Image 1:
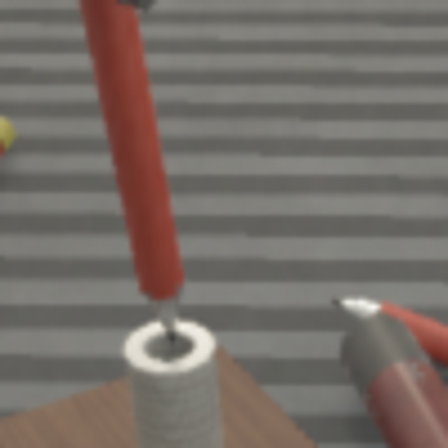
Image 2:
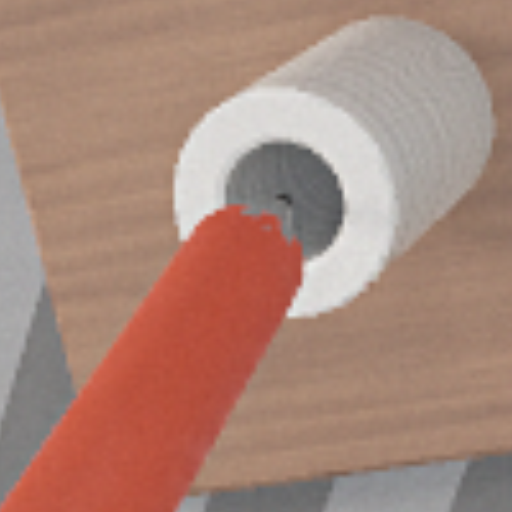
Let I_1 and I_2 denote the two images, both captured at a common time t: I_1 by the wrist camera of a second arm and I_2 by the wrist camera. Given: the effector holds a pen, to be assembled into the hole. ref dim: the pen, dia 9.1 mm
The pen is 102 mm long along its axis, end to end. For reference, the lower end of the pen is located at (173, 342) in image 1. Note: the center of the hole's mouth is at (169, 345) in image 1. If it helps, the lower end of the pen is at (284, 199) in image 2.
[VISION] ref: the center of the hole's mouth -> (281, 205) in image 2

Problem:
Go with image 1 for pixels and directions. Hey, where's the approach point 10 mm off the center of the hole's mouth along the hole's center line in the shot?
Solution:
(164, 304)
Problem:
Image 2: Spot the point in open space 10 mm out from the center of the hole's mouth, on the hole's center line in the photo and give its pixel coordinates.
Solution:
(241, 236)
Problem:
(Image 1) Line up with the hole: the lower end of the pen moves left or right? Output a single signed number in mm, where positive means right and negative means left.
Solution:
-1
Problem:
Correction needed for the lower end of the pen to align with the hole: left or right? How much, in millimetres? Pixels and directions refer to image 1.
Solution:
left, 1 mm
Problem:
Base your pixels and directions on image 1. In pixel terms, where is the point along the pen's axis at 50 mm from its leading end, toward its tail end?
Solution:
(132, 134)
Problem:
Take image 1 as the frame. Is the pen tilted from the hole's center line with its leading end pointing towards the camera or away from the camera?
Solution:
away
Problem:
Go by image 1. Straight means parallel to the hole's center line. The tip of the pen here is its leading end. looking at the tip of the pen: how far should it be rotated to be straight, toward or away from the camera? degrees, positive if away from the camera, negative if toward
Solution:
-7°
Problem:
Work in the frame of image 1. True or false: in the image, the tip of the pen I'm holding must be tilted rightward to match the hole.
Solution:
False
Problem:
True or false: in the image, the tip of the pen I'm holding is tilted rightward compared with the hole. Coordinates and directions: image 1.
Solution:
True
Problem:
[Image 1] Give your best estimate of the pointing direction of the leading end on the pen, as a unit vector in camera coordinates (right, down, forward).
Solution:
[0.04, 0.62, 0.79]
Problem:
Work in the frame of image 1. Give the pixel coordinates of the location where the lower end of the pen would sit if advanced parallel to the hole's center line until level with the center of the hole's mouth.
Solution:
(173, 346)
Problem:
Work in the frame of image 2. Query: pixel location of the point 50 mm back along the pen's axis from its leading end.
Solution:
(130, 447)
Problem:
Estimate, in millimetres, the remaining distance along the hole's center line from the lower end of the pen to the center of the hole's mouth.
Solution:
1 mm
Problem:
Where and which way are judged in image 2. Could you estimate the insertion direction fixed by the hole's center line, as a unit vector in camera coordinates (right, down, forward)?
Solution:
[0.33, -0.30, 0.89]
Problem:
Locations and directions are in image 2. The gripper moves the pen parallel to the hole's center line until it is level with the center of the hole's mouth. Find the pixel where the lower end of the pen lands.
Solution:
(288, 195)
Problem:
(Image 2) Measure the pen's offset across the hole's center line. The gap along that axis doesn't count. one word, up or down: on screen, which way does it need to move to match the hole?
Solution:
down
